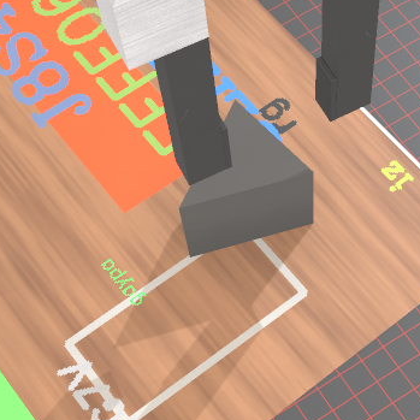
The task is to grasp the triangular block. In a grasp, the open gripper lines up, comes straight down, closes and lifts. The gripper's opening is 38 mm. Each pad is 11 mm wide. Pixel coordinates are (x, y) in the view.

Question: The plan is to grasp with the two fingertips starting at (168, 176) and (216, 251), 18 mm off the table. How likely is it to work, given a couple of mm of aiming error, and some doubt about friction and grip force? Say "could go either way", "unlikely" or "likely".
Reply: could go either way
